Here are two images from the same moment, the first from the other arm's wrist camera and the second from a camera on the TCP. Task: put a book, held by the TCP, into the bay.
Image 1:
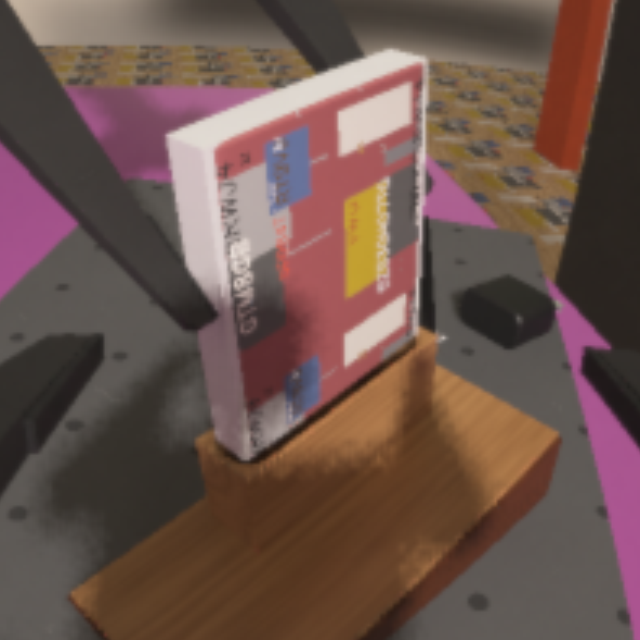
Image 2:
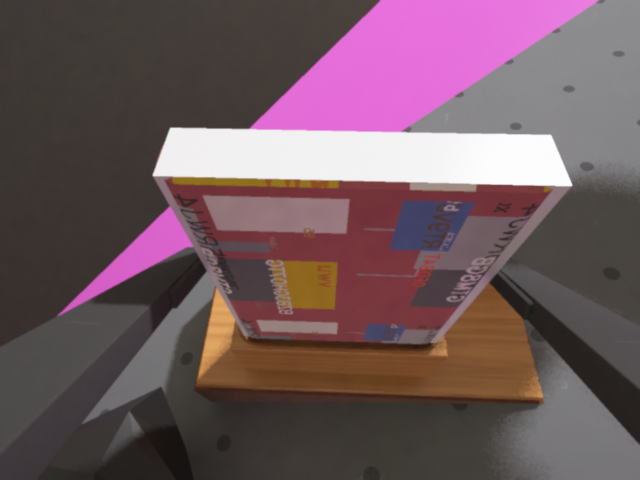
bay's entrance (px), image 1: (324, 384)
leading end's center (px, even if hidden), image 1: (324, 382)
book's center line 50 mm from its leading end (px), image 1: (319, 243)
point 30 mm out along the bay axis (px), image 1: (321, 306)
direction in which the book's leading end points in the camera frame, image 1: [0.05, 0.79, 0.61]
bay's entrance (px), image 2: (338, 324)
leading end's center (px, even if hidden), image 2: (338, 323)
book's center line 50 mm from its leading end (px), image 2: (344, 264)
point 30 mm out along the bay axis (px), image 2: (341, 294)
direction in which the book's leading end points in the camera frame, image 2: [0.01, 0.53, 0.85]
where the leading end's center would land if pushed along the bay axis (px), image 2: (338, 324)
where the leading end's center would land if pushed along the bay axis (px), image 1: (324, 384)

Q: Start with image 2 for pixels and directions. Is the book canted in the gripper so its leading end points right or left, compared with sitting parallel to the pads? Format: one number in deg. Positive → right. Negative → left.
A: 0

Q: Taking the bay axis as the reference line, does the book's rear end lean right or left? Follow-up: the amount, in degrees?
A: 0°

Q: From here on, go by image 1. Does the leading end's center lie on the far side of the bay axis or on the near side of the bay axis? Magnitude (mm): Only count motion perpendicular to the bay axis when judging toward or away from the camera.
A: 0 mm
